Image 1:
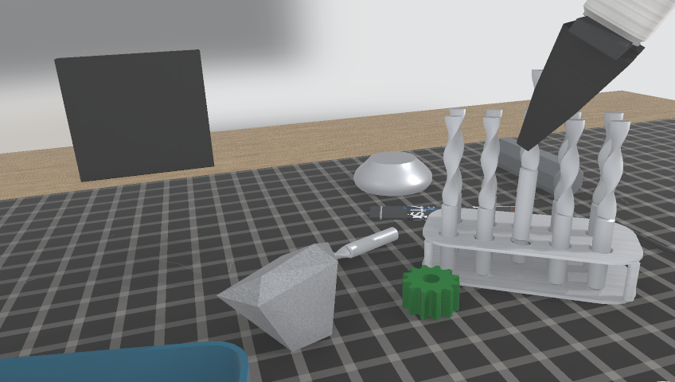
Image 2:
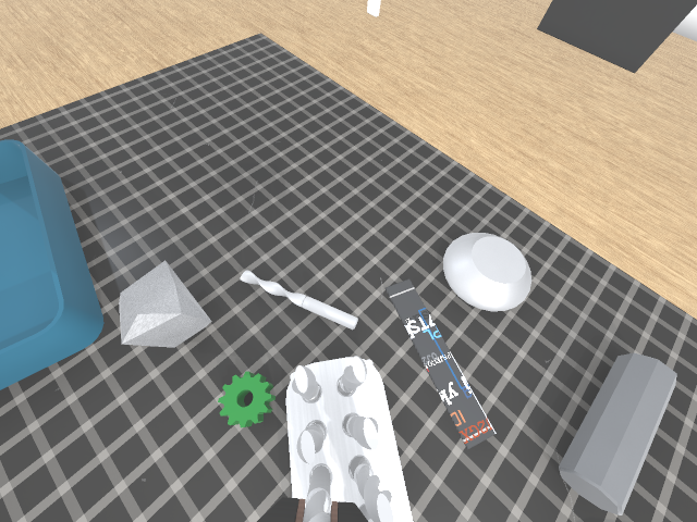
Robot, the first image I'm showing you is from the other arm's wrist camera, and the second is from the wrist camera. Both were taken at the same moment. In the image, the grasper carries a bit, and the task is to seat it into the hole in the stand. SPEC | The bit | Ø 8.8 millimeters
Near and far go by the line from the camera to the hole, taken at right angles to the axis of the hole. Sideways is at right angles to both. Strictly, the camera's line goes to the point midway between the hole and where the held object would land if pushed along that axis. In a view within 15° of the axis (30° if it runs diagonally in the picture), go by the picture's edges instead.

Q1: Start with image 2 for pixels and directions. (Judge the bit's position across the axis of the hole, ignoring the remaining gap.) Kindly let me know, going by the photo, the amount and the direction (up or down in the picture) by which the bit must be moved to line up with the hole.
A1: Down, 1 mm
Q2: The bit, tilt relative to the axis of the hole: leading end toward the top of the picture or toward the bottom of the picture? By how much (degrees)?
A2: 1.8 degrees up
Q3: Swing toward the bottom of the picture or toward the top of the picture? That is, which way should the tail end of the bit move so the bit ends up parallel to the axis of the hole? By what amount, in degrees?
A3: 1.8 degrees up
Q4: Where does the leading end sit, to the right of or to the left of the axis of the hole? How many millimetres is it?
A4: 0 mm
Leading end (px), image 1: (520, 238)
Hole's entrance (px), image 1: (521, 240)
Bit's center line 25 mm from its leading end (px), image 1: (525, 194)
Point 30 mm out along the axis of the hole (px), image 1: (526, 188)
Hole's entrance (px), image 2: (320, 477)
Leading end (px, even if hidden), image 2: (320, 476)
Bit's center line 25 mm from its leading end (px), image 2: (319, 491)
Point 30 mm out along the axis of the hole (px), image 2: (319, 493)
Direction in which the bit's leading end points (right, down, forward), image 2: [-0.06, 0.42, 0.91]
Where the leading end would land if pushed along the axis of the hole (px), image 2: (320, 475)
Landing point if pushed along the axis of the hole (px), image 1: (520, 240)
